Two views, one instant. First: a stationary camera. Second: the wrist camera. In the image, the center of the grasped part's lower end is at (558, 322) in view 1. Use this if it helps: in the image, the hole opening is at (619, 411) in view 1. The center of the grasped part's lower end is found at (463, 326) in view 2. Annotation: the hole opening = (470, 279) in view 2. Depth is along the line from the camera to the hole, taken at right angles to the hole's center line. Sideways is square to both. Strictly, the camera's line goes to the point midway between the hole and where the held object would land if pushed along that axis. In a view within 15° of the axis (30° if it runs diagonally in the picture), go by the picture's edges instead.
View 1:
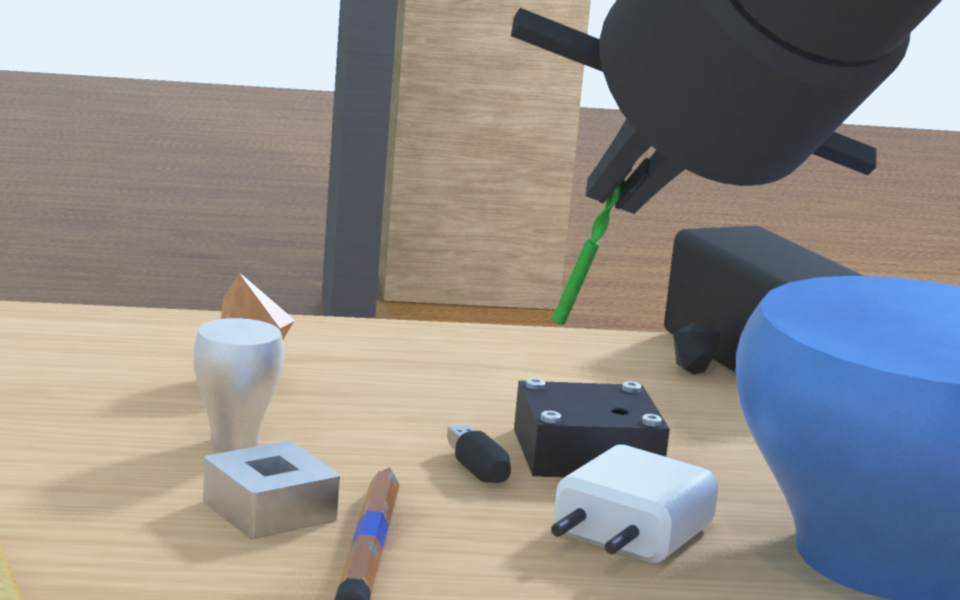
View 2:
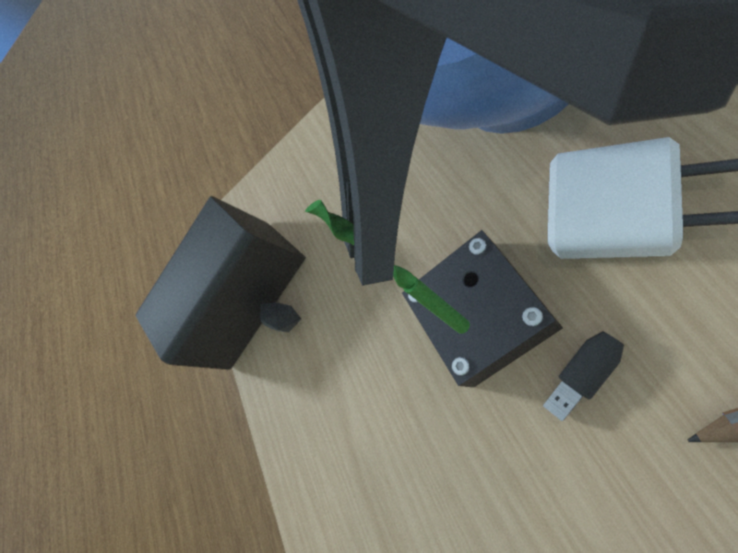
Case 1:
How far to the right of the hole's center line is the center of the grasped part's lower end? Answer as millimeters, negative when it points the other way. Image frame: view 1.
-25
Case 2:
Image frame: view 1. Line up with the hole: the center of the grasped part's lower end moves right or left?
right
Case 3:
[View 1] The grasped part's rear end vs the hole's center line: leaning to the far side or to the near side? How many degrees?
far side, 4°
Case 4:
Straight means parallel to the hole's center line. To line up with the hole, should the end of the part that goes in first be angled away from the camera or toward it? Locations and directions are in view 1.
away
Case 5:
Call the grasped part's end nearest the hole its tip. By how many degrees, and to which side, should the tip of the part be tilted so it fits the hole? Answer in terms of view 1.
17° to the right
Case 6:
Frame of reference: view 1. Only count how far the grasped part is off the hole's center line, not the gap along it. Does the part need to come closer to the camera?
Yes.
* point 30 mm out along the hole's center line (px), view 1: (629, 332)
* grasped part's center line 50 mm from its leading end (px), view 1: (613, 195)
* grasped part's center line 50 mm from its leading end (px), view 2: (370, 251)
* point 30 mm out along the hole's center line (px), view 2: (442, 259)
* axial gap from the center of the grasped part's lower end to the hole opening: 30 mm
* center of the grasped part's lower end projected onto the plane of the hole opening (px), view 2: (489, 338)
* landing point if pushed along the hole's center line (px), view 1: (549, 401)
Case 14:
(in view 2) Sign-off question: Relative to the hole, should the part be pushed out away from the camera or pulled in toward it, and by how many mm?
Out away from the camera, 20 mm
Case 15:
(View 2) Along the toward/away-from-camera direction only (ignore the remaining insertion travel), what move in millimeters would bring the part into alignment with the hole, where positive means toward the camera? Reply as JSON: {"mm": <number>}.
{"mm": -20}
